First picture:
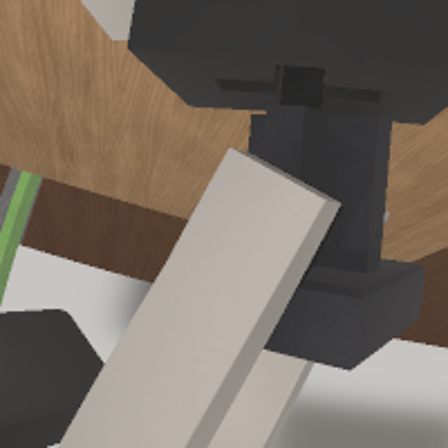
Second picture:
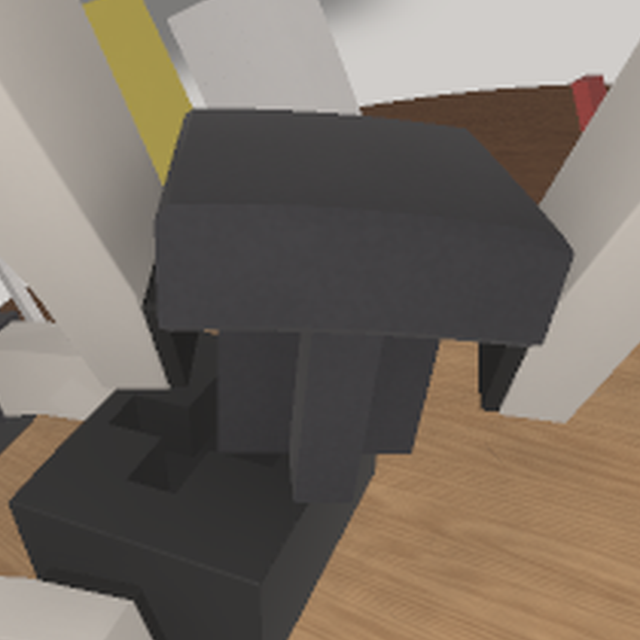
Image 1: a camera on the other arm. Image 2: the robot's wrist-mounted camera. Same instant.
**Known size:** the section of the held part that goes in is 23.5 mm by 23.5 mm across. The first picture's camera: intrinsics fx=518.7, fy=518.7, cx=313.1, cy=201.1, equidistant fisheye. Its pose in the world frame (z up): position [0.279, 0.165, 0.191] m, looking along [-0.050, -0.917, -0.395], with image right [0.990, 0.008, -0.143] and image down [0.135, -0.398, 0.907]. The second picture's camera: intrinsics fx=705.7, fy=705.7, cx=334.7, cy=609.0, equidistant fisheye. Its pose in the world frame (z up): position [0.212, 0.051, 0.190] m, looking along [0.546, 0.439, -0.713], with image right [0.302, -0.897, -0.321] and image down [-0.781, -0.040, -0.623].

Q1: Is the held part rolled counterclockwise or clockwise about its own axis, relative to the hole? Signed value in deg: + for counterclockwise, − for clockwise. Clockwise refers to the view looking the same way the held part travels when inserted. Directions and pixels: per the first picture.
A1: 27

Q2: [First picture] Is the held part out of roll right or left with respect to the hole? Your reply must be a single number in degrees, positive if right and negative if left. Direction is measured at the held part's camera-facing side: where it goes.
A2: -27

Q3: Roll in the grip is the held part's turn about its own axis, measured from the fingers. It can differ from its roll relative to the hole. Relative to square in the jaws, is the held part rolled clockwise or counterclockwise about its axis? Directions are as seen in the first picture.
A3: Counterclockwise

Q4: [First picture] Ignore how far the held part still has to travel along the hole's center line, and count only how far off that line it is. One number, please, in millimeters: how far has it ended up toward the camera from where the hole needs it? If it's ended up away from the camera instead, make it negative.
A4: -14 mm

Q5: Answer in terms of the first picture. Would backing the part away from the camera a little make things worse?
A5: Yes

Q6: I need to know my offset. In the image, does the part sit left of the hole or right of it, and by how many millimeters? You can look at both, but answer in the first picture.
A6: Right of it, 3 mm

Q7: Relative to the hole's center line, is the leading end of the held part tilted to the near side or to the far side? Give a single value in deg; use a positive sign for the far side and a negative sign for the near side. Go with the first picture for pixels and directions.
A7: -4

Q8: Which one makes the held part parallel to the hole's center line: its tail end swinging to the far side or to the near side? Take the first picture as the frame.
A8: Near side

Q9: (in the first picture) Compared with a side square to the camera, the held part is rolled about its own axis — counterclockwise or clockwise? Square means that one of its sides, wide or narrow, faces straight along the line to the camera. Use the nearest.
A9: Counterclockwise

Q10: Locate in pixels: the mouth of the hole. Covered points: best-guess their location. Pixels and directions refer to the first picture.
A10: (299, 89)

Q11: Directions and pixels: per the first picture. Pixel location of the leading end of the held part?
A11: (319, 117)

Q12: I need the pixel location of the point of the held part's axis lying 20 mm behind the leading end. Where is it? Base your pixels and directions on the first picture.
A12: (310, 234)

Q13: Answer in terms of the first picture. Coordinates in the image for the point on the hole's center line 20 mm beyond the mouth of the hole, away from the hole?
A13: (287, 230)

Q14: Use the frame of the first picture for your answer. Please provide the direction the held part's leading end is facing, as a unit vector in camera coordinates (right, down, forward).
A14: [0.08, -1.00, -0.04]

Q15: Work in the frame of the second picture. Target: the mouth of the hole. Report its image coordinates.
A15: (198, 428)

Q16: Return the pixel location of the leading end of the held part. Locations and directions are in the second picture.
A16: (313, 435)

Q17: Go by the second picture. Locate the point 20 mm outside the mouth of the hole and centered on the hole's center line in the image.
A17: (186, 287)

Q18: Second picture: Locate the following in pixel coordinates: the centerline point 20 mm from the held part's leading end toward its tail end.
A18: (332, 292)

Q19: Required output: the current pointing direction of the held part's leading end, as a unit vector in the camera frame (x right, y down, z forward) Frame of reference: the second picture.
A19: [-0.11, 0.58, 0.80]

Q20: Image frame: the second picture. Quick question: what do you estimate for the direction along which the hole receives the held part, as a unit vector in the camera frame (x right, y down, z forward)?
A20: [-0.05, 0.61, 0.79]

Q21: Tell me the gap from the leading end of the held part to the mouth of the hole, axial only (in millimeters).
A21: 1

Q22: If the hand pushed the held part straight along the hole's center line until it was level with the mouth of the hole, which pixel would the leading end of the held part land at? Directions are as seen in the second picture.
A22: (313, 440)

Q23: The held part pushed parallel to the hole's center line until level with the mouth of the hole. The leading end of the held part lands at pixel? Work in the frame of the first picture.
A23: (320, 111)
